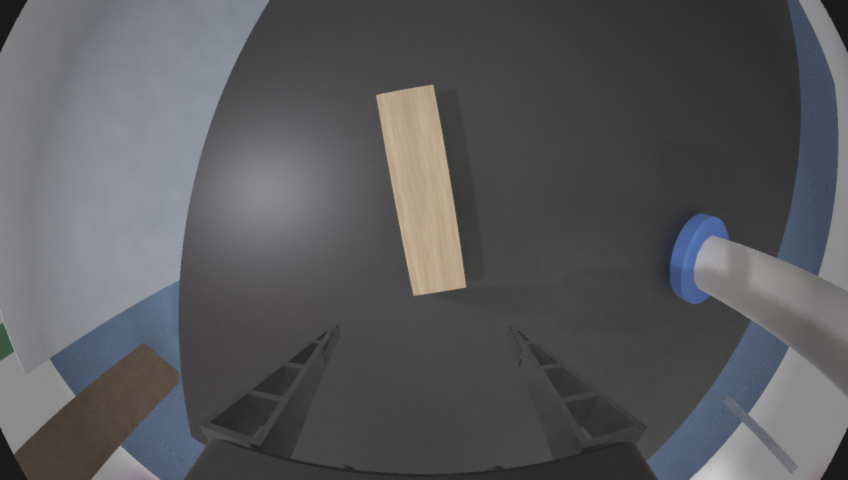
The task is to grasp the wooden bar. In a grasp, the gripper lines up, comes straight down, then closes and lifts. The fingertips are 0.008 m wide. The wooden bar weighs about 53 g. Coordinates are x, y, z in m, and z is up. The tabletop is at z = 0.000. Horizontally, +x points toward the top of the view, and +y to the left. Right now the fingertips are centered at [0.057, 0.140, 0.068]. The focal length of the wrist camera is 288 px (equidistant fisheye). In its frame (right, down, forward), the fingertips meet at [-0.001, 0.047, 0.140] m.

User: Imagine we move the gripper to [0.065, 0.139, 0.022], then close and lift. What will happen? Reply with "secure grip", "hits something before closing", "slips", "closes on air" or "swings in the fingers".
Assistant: closes on air
